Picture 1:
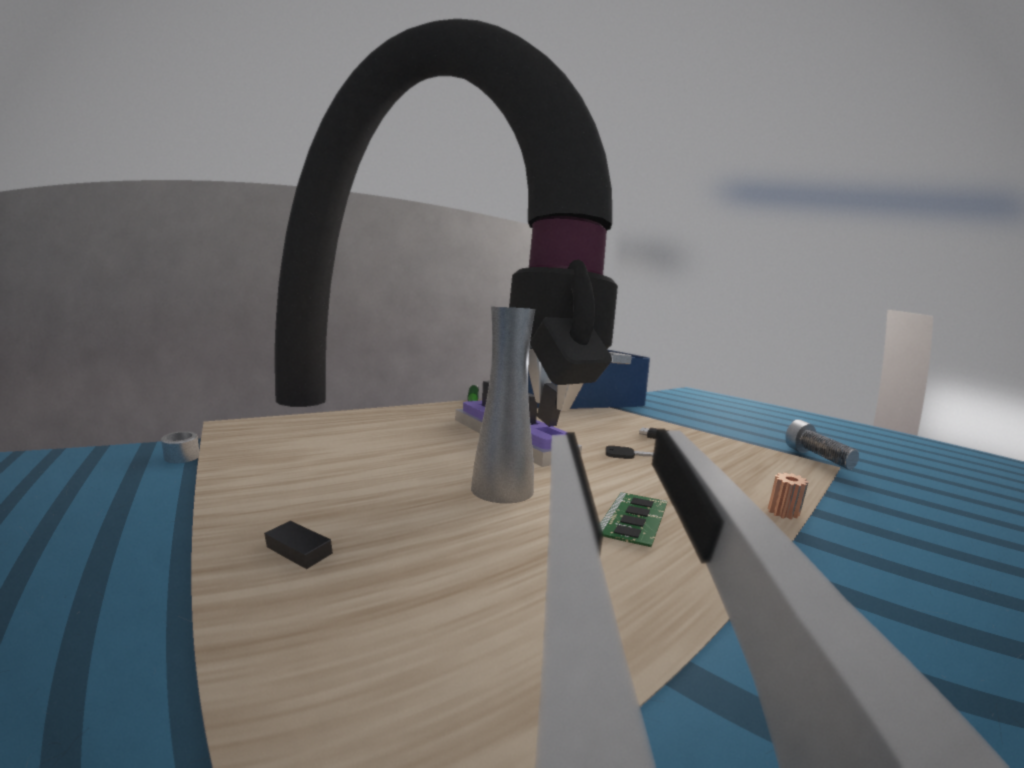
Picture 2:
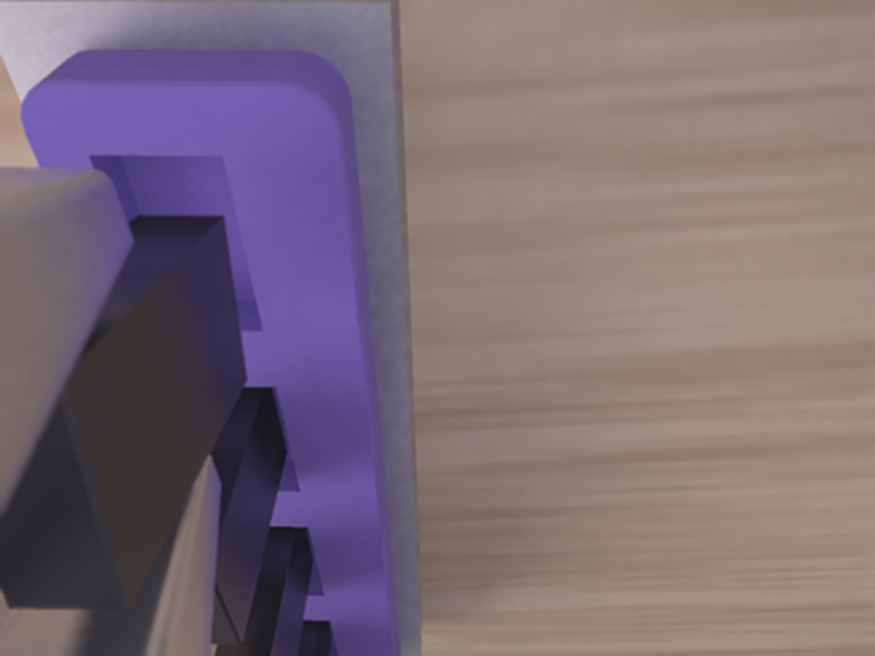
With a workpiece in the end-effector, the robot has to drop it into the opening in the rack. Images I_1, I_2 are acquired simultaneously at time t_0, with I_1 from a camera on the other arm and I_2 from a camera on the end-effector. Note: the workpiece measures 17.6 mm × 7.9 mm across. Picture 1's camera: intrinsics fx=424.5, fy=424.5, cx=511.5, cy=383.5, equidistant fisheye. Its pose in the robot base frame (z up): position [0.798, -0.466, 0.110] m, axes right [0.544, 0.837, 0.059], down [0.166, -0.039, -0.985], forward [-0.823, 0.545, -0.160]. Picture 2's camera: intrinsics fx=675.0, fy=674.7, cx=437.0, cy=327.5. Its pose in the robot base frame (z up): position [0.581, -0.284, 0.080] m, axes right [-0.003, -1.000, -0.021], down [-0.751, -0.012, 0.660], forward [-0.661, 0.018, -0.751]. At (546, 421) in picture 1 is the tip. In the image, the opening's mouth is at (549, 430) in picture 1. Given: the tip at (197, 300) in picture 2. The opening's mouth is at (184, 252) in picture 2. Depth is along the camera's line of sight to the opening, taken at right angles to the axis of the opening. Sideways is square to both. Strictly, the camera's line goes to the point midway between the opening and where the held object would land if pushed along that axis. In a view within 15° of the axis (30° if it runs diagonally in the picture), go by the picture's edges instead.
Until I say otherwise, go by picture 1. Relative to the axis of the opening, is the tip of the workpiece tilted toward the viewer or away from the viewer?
Away

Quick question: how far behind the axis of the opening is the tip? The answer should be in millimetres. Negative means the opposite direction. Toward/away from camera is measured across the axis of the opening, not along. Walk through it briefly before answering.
Picture 1: tip at (546, 421), opening at (549, 430)
Picture 2: tip at (197, 300), opening at (184, 252)
Let g be the gap along the axis, d the offset away from picture 1's camera, and s the offset to the right in picture 1
s ≈ -2.9 mm
In picture 1 it looks 7.5 mm out along the axis: 0.97 g + 0.26 d = 7.5
In picture 2 it looks 3.7 mm out along the axis: 0.65 g + 0.76 d - 0.06 s = 3.7
Solving: g = 8.4 mm, d = -2.6 mm
So: -2.6

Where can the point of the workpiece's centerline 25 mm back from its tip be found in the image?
(553, 393)

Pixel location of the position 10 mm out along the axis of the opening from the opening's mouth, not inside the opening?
(550, 418)

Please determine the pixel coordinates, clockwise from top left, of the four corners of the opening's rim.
(534, 428), (547, 426), (564, 433), (551, 435)

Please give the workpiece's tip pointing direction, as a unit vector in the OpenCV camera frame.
[-0.19, 0.91, 0.37]

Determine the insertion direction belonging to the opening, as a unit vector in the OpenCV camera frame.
[-0.06, 0.99, 0.16]

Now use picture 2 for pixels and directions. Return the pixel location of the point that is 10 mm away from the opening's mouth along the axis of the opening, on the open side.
(153, 311)

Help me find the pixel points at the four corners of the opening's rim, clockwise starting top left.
(88, 155), (222, 156), (263, 331), (154, 330)

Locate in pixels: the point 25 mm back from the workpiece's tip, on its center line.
(71, 456)

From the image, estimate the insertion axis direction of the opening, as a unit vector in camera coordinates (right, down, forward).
[0.02, -0.66, 0.75]

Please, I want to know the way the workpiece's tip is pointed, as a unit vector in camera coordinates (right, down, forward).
[0.01, -0.44, 0.90]

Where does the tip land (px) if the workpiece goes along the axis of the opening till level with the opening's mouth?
(219, 251)

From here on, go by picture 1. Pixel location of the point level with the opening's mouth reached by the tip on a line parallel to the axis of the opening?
(545, 431)

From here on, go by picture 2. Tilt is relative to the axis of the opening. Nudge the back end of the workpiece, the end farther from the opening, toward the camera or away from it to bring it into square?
Away from it

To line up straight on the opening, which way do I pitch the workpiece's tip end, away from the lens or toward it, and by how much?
Toward the lens, 13°

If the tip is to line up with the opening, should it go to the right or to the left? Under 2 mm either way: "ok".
Left

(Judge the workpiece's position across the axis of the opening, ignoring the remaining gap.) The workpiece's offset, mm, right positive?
3.2 mm

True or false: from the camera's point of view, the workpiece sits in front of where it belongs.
True

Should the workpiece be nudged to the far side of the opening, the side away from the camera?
Yes
